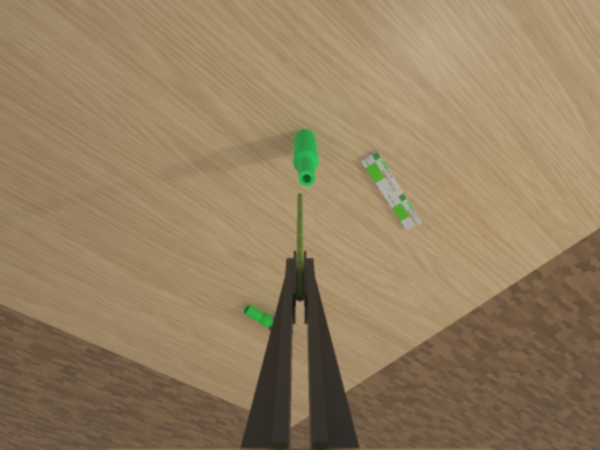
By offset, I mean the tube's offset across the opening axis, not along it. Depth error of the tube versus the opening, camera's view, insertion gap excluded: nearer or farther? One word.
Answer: farther
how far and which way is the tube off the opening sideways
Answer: 5.8 mm left
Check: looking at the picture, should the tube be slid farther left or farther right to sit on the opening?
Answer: Farther right
